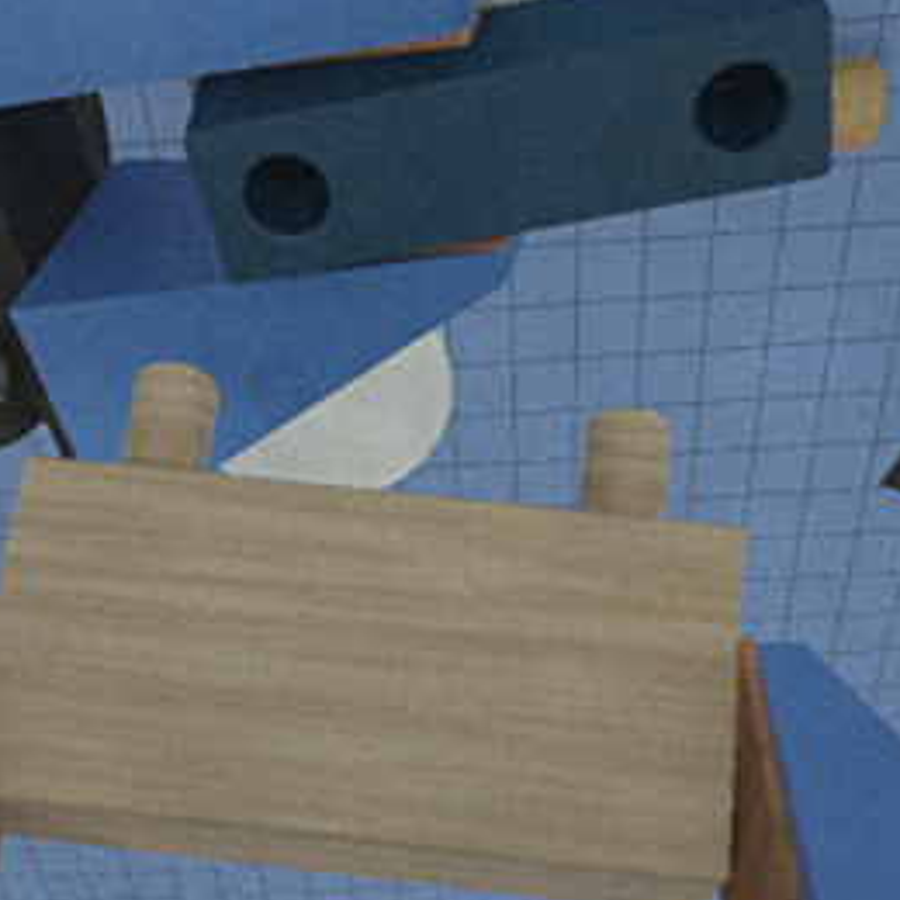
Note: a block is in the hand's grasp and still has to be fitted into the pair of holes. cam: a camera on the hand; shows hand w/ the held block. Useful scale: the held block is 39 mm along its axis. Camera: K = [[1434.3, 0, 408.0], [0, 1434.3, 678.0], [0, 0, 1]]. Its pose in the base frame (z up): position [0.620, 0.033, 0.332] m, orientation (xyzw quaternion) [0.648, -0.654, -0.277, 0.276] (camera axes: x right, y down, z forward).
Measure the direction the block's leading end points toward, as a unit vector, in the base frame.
[0.43, -0.13, -0.89]
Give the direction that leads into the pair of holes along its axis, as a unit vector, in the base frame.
[0.00, -0.01, -1.00]
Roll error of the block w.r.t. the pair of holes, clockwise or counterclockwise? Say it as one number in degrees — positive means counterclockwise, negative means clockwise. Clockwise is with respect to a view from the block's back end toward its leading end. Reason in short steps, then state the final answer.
Across its leading end, its midline runs from (140, 376) to (669, 427)
Matched to the pair of holes, that would run from (157, 405) to (671, 398)
So it's rolled about 12° clockwise
=> -12
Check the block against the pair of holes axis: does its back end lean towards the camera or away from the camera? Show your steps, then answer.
If it were straight, the block would be seen about 35° from end-on
It's seen about 61° from end-on
Its back end leans 61 - 35 = 26° away from the camera, so its leading end points towards the camera
=> away
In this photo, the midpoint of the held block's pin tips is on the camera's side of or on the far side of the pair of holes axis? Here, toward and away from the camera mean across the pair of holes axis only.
far side
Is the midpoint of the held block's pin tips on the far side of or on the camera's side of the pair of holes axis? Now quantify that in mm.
far side, 14.8 mm
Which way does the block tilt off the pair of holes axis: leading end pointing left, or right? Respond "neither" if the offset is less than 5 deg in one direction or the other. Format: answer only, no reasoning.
right
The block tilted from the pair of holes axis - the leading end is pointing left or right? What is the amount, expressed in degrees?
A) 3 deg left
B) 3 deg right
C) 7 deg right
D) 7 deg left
C
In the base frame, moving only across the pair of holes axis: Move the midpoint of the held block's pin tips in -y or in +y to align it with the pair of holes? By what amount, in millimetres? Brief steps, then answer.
Move right ≈ 9.2 mm, along [0.03, -1.00, 0.01]
Move away from the camera ≈ -14.8 mm, along [-1.00, -0.03, 0.00]
y: 9.2 × -1.0 + -14.8 × -0.03 = -8.8 mm
=> -y, 8.8 mm
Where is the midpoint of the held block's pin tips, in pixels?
(402, 401)
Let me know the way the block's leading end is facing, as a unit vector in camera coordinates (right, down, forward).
[0.12, -0.94, 0.31]
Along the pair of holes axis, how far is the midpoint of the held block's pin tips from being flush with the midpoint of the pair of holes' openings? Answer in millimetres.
13.1 mm
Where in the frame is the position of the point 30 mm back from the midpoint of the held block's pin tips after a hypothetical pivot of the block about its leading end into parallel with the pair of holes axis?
(395, 657)
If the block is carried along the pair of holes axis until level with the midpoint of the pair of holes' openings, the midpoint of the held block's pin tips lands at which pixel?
(404, 316)
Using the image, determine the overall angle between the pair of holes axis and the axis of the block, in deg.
26 deg
